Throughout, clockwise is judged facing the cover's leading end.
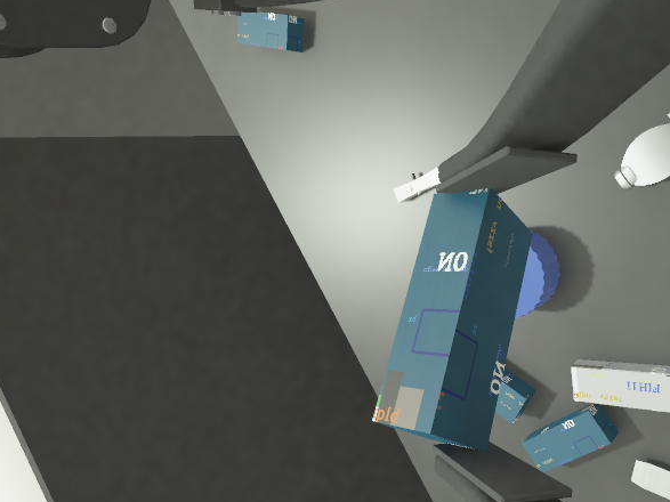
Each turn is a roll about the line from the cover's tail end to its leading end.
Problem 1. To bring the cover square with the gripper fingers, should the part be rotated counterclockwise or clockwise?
Clockwise
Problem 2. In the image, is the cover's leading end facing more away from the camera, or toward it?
Away
